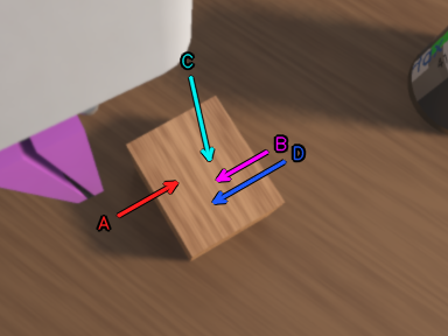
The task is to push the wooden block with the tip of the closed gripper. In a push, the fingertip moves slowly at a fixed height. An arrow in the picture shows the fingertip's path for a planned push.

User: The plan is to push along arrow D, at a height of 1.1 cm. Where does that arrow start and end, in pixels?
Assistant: From [283, 162] to [214, 201]

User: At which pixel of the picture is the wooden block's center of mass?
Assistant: [202, 182]

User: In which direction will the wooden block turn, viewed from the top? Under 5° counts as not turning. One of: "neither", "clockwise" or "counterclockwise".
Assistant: clockwise
